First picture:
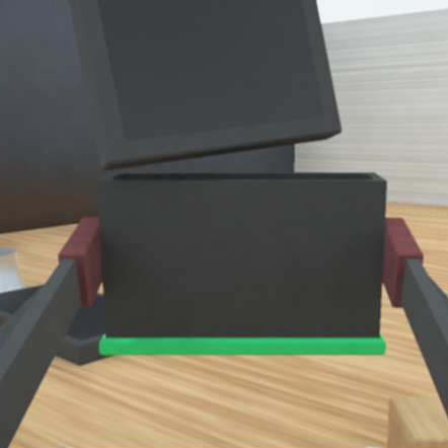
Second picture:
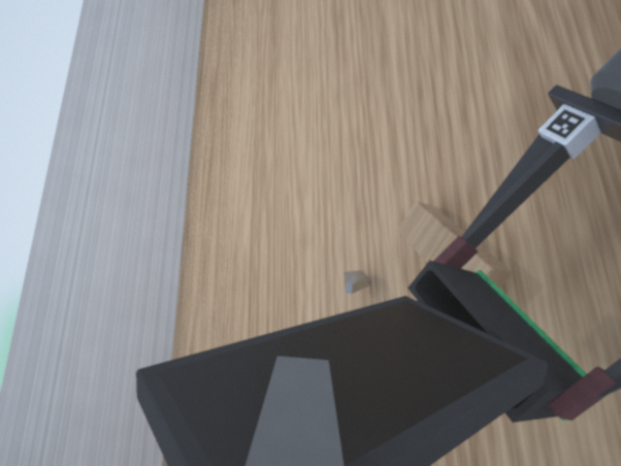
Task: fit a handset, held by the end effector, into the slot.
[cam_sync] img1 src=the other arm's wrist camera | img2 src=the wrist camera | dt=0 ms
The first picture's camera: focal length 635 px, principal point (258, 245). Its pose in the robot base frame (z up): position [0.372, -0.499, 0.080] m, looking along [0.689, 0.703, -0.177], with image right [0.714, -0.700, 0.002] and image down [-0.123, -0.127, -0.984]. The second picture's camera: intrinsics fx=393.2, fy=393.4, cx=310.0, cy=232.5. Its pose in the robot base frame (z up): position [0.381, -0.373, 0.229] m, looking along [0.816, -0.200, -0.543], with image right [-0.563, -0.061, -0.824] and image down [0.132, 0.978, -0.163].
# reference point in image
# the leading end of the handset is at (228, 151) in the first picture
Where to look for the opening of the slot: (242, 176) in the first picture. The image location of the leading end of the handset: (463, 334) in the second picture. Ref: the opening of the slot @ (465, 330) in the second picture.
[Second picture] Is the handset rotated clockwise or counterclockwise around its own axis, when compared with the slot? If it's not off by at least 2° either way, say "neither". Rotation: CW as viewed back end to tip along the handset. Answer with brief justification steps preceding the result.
Across its tip, its midline runs from (461, 344) to (465, 324)
Matched to the slot, that would run from (458, 341) to (469, 327)
So it's rolled about 23° counterclockwise
Final answer: Counterclockwise
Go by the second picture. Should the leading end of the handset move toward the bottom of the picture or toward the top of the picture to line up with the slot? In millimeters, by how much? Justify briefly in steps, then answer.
Tip at (463, 334), slot at (465, 330)
Gap along the axis ≈ 7.1 mm
Pushed straight in, it lands at (473, 335)
Its miss has a component of 4.1 px toward the bottom of the picture
Scale that way ≈ 2.3 px/mm
Offset = 4.1 / 2.3 = 1.8 mm
Final answer: Up, 1.8 mm
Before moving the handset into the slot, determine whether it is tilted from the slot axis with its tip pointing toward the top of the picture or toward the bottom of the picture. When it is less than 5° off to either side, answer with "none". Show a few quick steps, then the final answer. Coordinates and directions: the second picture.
Tip at (463, 334)
50 mm back along its center line: (384, 368)
If it were straight, that would be at (383, 326)
The difference has a component of 41.8 px toward the bottom of the picture
At about 2.89 px/mm, that's 41.8 / 2.89 = 14.5 mm
Its back end leans asin(14.5 / 50) = 17° that way, so its tip points toward the top of the picture
Final answer: Up
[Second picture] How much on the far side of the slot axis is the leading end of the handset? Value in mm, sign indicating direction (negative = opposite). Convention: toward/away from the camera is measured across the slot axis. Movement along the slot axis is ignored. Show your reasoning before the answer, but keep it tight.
The second picture: tip at (463, 334), slot at (465, 330)
The first picture: tip at (228, 151), slot at (242, 176)
Let g be the gap along the axis, d the offset away from the second picture's camera, and s the offset downward in the second picture
s ≈ 1.8 mm
In the second picture it looks 0.6 mm out along the axis: 0.53 g + 0.85 d - 0.01 s = 0.6
In the first picture it looks 6.9 mm out along the axis: 0.99 g + 0.08 d + 0.09 s = 6.9
Solving: g = 7.1 mm, d = -3.7 mm
Final answer: -3.7
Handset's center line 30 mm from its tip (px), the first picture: (206, 42)
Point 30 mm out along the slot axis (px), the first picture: (242, 63)
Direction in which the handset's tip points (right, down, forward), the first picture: [0.19, 0.98, 0.01]
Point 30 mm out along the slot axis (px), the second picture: (423, 325)
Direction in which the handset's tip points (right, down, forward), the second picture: [0.80, -0.09, 0.60]
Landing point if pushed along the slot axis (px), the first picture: (228, 176)
